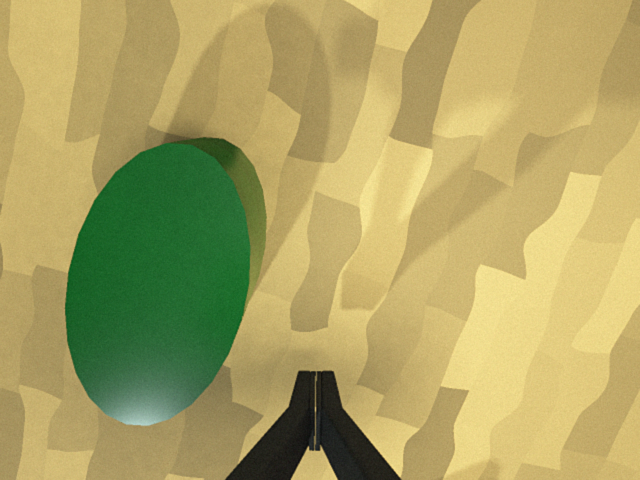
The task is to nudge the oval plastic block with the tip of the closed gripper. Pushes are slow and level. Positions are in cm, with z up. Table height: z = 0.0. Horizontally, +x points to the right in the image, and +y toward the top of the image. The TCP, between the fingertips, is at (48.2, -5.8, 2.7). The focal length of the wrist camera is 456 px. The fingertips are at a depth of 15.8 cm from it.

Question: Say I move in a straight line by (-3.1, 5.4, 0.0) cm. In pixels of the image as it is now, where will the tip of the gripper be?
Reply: (218, 240)

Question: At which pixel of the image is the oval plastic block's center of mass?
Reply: (177, 273)

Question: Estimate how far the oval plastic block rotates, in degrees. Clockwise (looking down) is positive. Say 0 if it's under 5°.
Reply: -29
